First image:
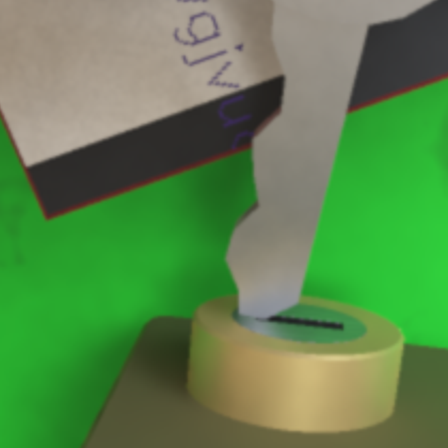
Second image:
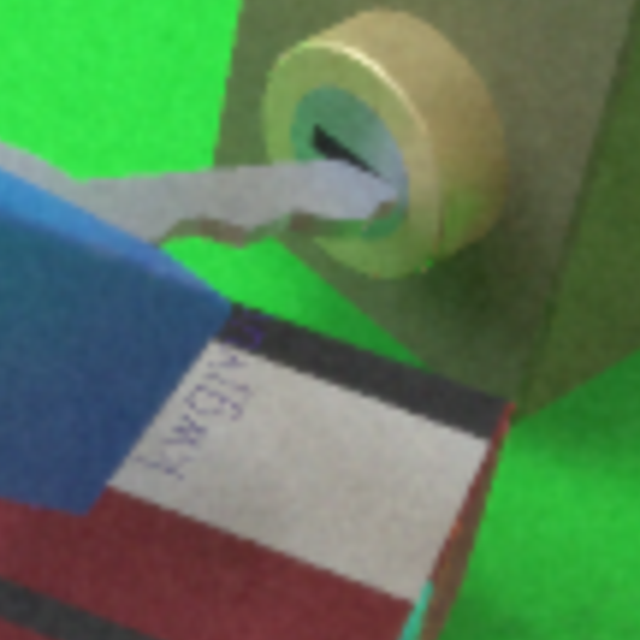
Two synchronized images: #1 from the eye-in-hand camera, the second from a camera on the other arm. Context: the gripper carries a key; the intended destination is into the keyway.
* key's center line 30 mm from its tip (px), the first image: [311, 53]
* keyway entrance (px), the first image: [299, 322]
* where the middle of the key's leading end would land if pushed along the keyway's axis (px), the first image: [252, 316]
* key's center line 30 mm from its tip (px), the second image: [136, 220]

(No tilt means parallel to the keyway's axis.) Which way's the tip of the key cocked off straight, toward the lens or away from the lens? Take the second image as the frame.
Away

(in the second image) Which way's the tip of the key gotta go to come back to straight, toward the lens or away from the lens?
Toward
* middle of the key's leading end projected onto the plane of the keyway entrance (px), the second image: [390, 194]

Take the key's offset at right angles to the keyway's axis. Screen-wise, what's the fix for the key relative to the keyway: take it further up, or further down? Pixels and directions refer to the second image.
Take it further up on the screen.

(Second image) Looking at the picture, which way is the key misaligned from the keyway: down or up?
Down
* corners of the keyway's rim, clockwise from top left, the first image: [256, 313], [343, 323], [343, 330], [255, 320]
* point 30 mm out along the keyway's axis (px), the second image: [98, 295]
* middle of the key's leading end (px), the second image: [385, 196]

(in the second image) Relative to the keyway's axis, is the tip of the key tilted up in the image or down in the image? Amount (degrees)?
down, 16°
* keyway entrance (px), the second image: [349, 163]
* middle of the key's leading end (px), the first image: [252, 311]

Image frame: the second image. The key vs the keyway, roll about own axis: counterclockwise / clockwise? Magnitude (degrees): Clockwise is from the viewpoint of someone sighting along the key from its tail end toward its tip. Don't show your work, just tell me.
clockwise, 1°

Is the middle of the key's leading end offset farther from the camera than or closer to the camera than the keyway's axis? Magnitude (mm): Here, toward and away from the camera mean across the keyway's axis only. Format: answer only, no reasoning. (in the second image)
closer, 3.2 mm
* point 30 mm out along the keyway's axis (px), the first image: [333, 39]
